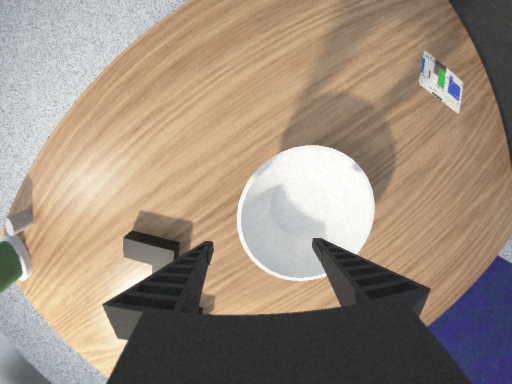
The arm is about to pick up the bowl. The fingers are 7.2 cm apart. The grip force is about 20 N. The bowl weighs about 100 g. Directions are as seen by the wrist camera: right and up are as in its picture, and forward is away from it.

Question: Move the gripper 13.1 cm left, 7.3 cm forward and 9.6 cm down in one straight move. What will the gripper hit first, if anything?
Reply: Nothing
